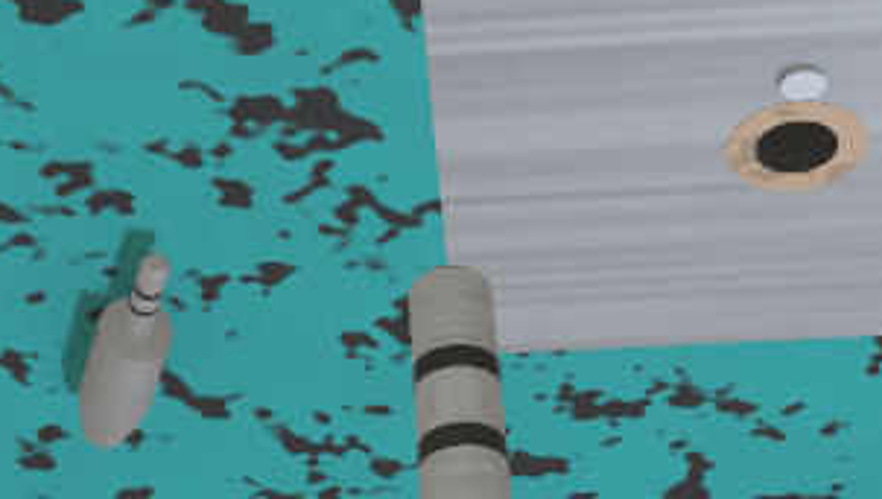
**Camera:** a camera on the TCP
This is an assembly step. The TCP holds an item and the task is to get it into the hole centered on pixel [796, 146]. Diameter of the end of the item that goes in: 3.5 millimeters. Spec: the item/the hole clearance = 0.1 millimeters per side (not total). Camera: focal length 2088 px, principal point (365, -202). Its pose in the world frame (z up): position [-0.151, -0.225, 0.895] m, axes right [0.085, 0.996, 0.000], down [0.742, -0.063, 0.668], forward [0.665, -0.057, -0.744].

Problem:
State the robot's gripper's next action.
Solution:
Move the item 16 mm right and 3 mm away from the camera. Then guide it straight in.

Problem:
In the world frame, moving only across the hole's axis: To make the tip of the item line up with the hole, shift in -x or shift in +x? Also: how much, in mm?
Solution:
2 mm +x

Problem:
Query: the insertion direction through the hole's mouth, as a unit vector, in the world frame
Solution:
[0.00, 0.00, -1.00]

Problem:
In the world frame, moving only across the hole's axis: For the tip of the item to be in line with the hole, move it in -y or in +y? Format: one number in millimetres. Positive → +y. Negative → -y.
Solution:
+16

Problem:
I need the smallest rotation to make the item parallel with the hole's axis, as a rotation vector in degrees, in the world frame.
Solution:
[2, 0, 0]

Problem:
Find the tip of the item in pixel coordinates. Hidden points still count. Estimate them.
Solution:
(449, 282)

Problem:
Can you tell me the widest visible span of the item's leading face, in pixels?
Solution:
58

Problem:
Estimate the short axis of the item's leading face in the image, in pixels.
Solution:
34

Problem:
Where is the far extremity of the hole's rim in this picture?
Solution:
(797, 172)

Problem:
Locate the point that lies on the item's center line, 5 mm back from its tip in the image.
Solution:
(457, 386)

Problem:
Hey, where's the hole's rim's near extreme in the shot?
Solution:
(795, 120)

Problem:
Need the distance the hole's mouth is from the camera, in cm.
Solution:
9.8 cm

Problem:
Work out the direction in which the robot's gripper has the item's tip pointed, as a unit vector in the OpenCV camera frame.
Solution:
[-0.03, -0.67, 0.74]

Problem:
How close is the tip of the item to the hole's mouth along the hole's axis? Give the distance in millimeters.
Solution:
8 mm

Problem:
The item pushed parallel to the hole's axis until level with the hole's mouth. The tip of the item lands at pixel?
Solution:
(444, 135)

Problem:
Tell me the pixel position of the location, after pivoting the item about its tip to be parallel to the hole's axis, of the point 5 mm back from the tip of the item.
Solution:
(453, 386)
